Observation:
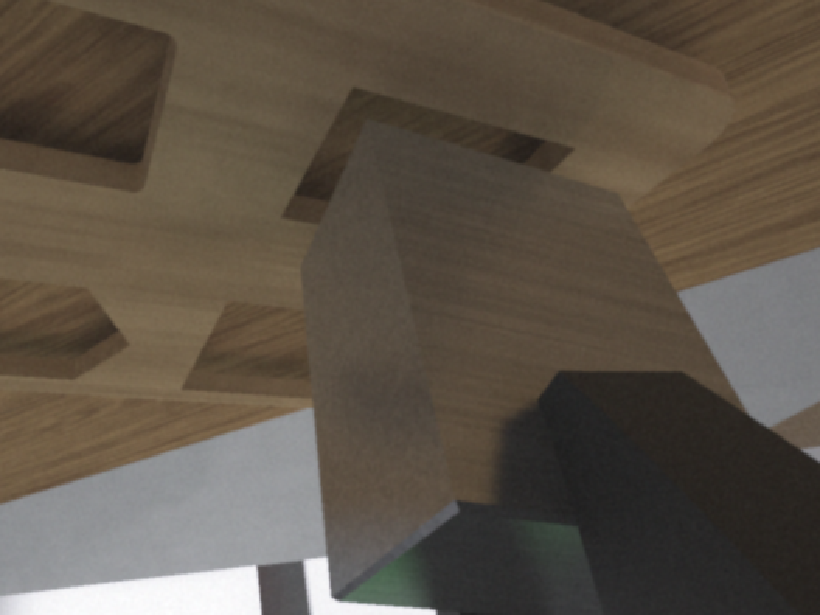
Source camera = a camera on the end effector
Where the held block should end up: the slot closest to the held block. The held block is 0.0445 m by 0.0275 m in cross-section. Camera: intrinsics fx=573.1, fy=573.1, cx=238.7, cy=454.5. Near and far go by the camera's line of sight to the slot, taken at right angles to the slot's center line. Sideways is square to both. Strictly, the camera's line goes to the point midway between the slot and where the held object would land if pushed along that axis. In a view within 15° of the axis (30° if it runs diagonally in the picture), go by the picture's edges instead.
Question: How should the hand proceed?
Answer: Tilt the held block's rear end 14° away from the camera, pivoting on its leading end. Turn it 3° clockwise, as seen from its rear end. Shift the held block 3 mm left and 2 mm away from the camera. Then guide it straight in.
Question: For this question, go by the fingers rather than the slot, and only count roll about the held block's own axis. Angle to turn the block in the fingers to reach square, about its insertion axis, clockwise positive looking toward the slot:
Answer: -14°
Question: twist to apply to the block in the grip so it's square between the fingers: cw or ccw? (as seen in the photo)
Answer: ccw
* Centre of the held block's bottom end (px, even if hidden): [448, 229]
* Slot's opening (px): [421, 184]
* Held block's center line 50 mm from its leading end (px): [526, 479]
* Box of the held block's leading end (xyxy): [305, 122, 609, 308]
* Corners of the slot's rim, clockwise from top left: [352, 86], [575, 148], [468, 251], [280, 218]
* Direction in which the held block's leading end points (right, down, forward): [0.00, -0.85, 0.53]
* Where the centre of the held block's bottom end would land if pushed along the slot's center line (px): [433, 171]
